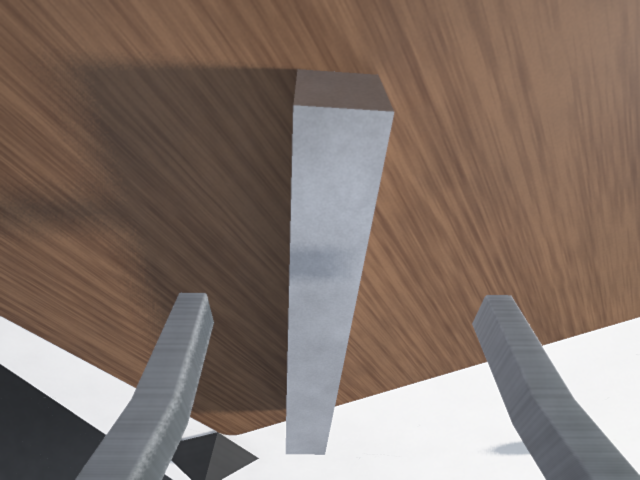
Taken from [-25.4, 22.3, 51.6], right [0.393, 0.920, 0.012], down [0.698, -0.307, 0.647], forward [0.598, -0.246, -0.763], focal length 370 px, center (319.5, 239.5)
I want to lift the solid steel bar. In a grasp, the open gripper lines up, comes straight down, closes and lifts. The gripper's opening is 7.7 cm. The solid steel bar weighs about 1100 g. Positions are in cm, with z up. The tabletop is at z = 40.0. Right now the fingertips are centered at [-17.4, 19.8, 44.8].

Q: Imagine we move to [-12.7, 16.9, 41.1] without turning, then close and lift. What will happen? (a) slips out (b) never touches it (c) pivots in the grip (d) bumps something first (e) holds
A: e

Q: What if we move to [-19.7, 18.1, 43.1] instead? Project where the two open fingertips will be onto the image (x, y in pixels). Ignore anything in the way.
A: [130, 231] and [391, 234]

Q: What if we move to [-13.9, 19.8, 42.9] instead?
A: [273, 322] and [473, 323]

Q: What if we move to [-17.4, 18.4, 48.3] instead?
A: [125, 451] and [472, 450]
